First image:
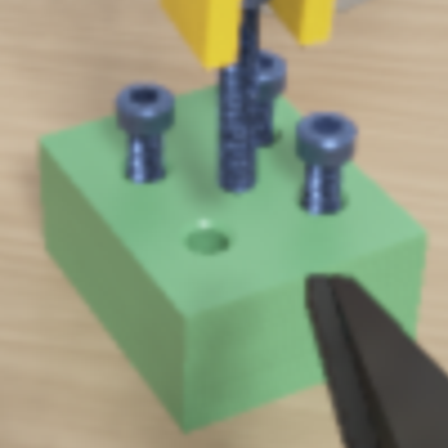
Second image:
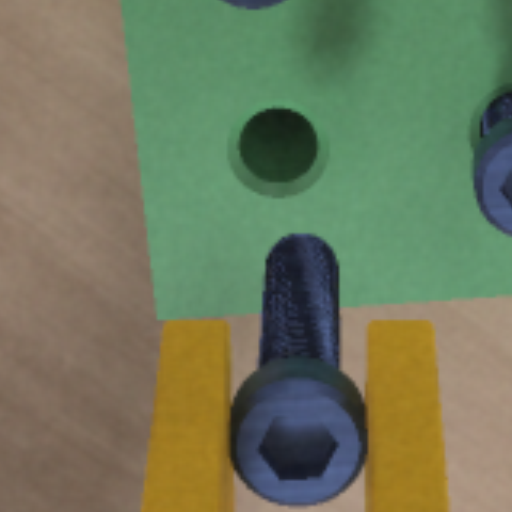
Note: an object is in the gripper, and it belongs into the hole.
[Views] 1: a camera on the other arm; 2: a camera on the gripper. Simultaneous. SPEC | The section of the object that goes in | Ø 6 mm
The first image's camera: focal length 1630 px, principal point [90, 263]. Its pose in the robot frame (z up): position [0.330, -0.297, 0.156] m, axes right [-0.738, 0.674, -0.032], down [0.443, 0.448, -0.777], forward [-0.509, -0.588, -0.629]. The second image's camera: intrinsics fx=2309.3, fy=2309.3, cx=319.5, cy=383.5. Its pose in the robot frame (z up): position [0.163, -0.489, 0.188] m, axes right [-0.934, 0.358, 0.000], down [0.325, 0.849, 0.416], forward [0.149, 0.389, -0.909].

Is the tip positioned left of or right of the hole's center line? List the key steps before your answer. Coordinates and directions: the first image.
Tip at [236, 183], hole at [207, 236]
Gap along the axis ≈ 13.0 mm
Pushed straight in, it lands at [234, 253]
Its miss has a component of 27.8 px right
Scale that way ≈ 6.66 px/mm
Offset = 27.8 / 6.66 = 4.2 mm
Answer: right

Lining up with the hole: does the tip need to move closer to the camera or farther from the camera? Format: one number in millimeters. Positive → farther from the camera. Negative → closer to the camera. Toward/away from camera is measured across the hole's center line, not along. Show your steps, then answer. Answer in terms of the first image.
The first image: tip at [236, 183], hole at [207, 236]
The second image: tip at [301, 266], hole at [278, 149]
Let g be the gap along the axis, d the offset away from the first image's camera, and s the offset to the right in the first image
s ≈ 4.2 mm
In the first image it looks 7.8 mm out along the axis: 0.79 g + 0.62 d - 0.01 s = 7.8
In the second image it looks 9.2 mm out along the axis: 0.32 g - 0.87 d + 0.36 s = 9.2
Solving: g = 13.1 mm, d = -4.0 mm
Answer: 4.0

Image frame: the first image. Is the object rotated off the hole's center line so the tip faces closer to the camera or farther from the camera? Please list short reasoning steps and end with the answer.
If it were straight, the object would be seen about 54° from end-on
It's seen about 56° from end-on
Its back end leans 56 - 54 = 2° farther from the camera, so its tip points closer to the camera
Answer: closer
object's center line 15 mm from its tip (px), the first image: [237, 94]
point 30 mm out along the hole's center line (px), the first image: [209, 68]
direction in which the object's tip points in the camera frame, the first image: [0.04, 0.80, 0.60]
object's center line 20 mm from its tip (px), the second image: [299, 360]
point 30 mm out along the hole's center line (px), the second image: [271, 284]
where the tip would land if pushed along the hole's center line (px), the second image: [302, 209]

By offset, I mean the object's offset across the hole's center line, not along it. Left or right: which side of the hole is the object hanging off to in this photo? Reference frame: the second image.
right

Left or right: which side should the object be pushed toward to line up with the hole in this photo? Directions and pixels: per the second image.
left
